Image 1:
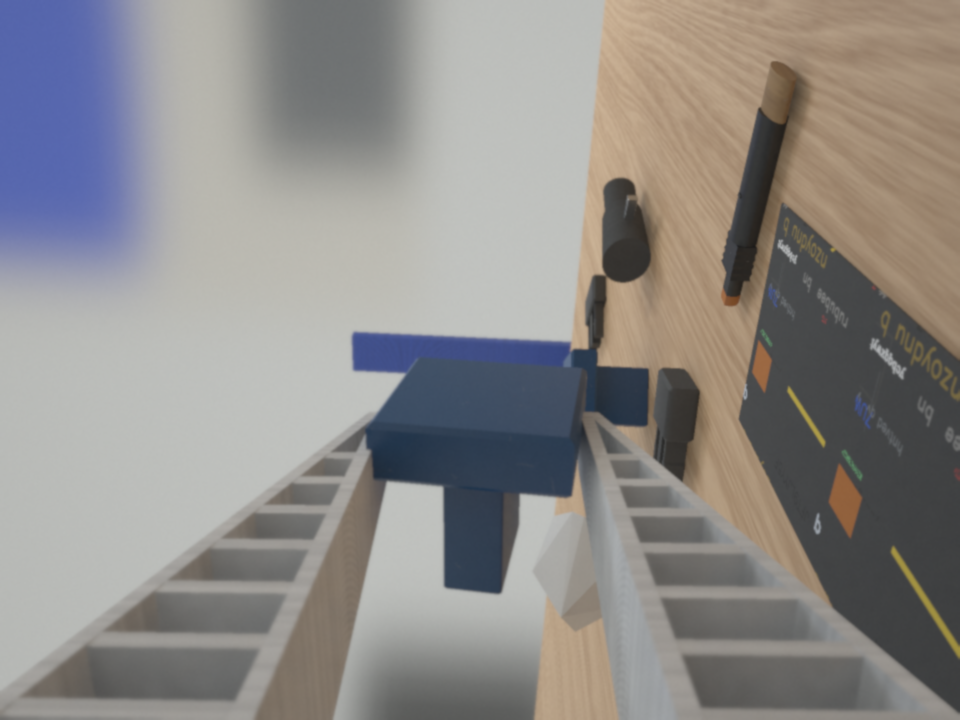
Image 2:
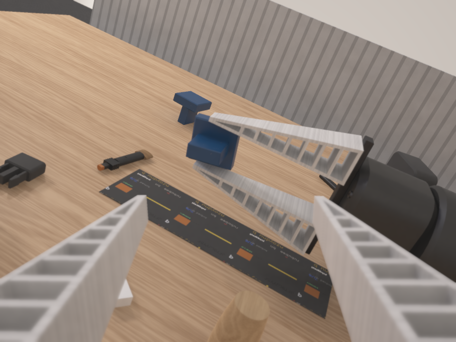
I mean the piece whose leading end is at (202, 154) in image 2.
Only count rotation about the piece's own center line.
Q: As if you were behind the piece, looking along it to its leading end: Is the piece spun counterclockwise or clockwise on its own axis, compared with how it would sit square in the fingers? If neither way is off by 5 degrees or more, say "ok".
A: clockwise

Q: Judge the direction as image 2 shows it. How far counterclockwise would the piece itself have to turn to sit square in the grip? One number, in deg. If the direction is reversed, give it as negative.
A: -8.8
